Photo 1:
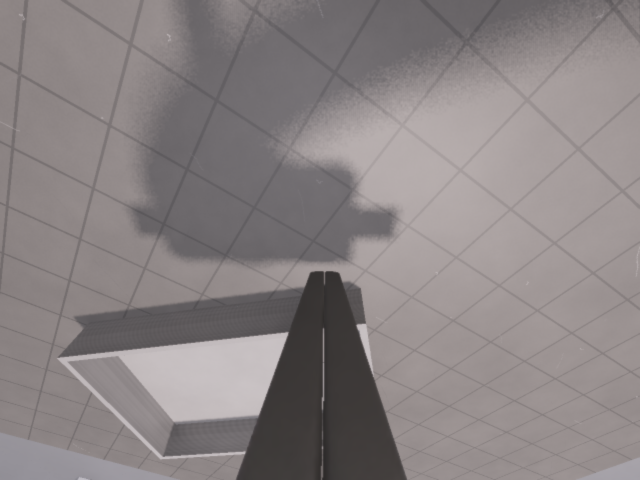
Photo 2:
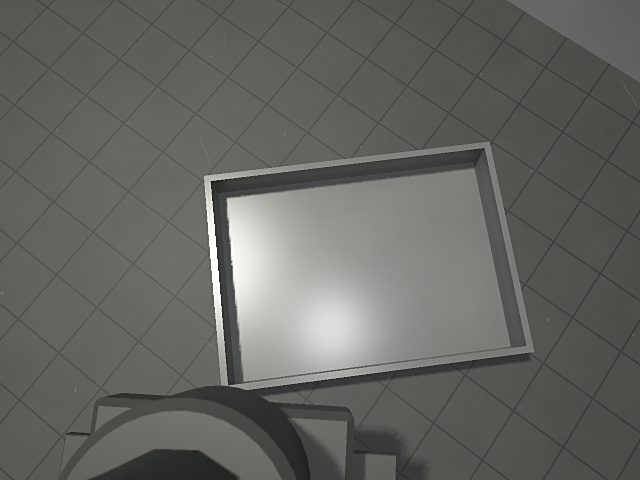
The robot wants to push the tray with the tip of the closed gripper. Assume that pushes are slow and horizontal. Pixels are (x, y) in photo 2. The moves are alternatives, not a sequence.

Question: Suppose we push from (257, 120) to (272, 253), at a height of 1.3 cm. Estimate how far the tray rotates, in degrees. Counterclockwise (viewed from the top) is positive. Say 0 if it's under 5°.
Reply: 21

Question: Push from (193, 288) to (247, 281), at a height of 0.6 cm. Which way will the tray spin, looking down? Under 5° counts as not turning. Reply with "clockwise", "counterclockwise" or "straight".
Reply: straight

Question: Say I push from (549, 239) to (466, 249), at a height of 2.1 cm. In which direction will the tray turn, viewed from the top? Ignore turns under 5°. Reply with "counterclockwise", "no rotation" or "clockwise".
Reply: no rotation

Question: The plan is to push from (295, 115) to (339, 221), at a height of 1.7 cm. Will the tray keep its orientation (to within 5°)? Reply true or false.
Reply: true

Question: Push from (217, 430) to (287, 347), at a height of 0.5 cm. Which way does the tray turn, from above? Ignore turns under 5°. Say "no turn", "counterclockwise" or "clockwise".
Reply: clockwise

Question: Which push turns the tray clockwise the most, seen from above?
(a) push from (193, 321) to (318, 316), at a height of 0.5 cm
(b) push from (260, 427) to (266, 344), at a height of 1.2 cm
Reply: (b)

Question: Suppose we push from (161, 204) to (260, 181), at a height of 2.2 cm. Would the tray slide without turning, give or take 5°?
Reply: No.

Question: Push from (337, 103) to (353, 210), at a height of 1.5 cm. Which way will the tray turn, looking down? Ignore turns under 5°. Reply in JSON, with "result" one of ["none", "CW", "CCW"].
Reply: {"result": "none"}

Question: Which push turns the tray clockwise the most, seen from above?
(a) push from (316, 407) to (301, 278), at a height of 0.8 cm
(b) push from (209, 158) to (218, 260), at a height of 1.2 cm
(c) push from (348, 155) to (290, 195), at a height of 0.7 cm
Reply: (a)
